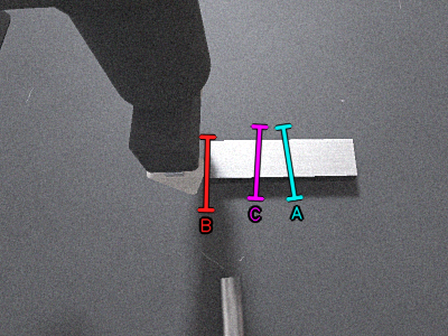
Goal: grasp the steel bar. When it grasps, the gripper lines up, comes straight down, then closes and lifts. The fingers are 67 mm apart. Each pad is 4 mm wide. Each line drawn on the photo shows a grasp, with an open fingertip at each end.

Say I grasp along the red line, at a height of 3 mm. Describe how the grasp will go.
A finger catches its edge, and pushes it aside.
